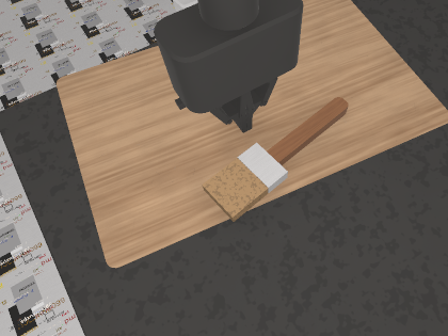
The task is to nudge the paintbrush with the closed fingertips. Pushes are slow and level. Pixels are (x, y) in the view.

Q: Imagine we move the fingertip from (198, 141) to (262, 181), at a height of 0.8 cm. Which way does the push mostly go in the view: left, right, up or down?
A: right

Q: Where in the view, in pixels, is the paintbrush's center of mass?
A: (272, 159)

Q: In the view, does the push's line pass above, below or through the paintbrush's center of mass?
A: Below it

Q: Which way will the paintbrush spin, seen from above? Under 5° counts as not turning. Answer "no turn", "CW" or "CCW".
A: CCW
